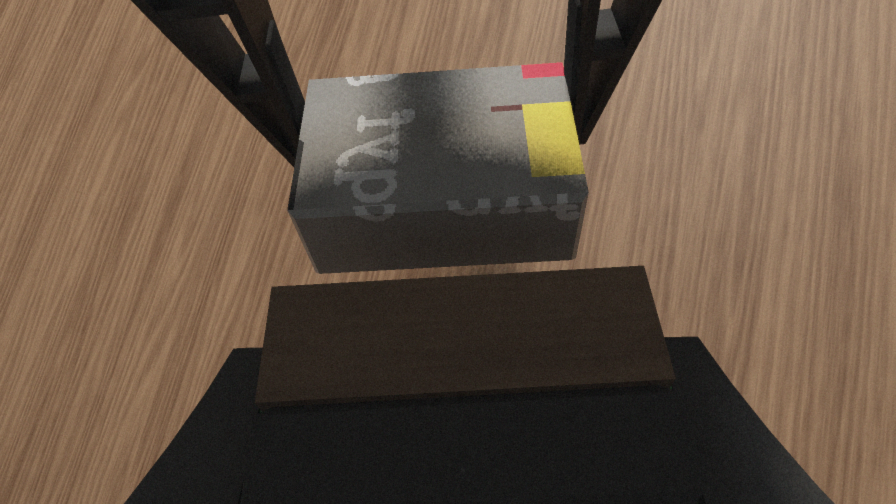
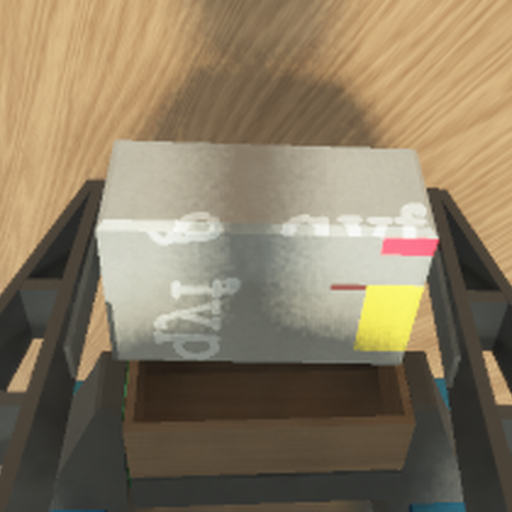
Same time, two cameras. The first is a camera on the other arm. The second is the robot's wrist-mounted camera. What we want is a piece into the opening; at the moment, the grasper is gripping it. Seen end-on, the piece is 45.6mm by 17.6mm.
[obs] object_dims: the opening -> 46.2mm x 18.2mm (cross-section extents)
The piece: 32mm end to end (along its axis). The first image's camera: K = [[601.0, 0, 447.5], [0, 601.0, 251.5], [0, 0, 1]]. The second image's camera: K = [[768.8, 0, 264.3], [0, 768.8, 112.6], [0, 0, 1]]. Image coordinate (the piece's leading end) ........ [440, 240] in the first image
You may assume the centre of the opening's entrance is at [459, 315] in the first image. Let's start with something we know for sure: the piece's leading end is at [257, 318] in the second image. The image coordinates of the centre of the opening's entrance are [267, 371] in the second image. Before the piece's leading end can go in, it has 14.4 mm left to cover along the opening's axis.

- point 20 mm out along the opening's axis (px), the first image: [452, 209]
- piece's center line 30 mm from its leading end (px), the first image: [438, 112]
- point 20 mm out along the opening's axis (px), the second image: [271, 302]
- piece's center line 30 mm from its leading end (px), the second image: [267, 192]
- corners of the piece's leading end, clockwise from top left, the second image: [131, 278], [380, 283], [392, 362], [120, 357]
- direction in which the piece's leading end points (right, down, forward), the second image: [-0.05, 0.77, 0.64]
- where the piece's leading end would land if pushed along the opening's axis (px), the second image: [255, 366]
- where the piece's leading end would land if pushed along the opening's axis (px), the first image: [444, 319]
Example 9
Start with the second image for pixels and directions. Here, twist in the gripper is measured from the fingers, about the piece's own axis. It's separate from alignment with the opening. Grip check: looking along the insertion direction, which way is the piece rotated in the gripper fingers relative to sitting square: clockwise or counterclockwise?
Counterclockwise
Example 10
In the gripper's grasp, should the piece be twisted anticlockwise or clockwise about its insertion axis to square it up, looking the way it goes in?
Clockwise
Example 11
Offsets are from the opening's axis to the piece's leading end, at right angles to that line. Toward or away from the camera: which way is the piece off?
Away from the camera
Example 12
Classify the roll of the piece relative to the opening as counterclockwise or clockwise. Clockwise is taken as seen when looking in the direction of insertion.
clockwise
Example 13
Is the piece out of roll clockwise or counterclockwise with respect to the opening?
clockwise
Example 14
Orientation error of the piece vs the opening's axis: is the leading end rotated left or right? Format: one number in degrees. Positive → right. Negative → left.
-1.4
